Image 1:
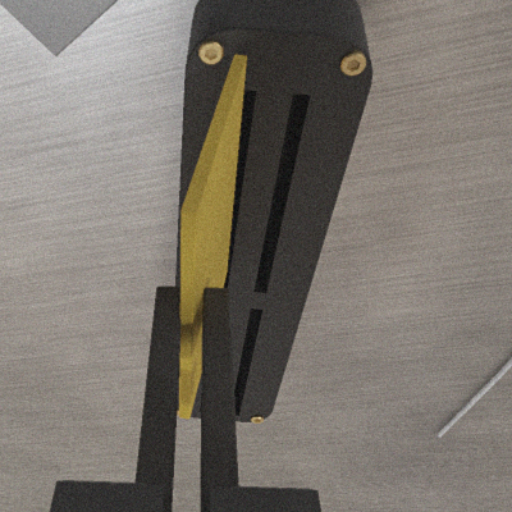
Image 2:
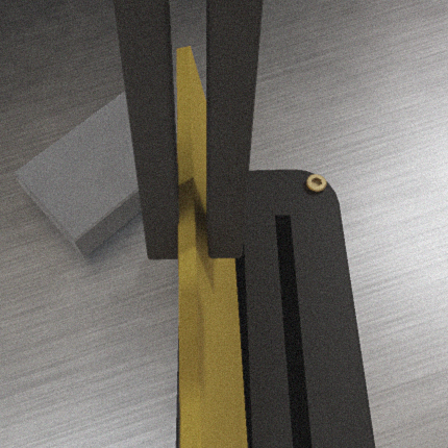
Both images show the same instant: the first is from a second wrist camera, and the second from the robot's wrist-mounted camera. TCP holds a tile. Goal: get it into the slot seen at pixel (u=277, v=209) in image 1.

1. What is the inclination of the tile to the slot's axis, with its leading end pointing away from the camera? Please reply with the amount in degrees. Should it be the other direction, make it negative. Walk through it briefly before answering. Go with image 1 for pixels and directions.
If it were straight, the tile would be seen about 40° from end-on
It's seen about 40° from end-on
Its tail end leans 40 - 40 = 0°
Answer: 0

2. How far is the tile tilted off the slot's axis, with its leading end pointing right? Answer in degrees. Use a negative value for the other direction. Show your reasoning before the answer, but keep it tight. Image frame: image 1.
Leading end at (230, 180)
50 mm back along its center line: (186, 333)
If it were straight, that would be at (222, 339)
The difference has a component of 35.2 px left
At about 4.84 px/mm, that's 35.2 / 4.84 = 7.3 mm
Its tail end leans asin(7.3 / 50) = 8° that way, so its leading end points right
Answer: +8

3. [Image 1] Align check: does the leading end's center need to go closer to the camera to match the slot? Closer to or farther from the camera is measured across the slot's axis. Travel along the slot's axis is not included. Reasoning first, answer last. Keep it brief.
Image 1: leading end at (230, 180), slot at (277, 209)
Image 2: leading end at (232, 306), slot at (294, 351)
Let g be the gap along the axis, d the offset away from image 1's camera, and s the offset to the right in image 1
s ≈ -12.4 mm
In image 1 it looks -7.7 mm out along the axis: 0.67 g + 0.74 d + 0.04 s = -7.7
In image 2 it looks 2.5 mm out along the axis: 0.26 g - 0.79 d + 0.56 s = 2.5
Solving: g = 1.8 mm, d = -11.4 mm
Answer: No

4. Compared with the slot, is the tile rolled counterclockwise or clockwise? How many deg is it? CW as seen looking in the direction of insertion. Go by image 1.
Counterclockwise, 2°
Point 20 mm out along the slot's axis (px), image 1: (278, 264)
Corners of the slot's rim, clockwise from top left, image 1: (293, 93), (310, 95), (266, 293), (253, 292)
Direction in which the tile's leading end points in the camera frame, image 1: [0.22, -0.76, 0.62]
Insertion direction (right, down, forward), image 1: [0.08, -0.78, 0.62]
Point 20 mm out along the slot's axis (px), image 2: (305, 327)
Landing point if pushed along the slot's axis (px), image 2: (232, 308)
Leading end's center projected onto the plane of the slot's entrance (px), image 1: (230, 176)

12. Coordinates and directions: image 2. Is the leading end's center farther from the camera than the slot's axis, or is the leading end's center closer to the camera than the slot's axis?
Farther

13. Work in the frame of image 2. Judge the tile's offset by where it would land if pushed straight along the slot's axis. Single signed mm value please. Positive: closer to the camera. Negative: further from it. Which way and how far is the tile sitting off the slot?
-6.1
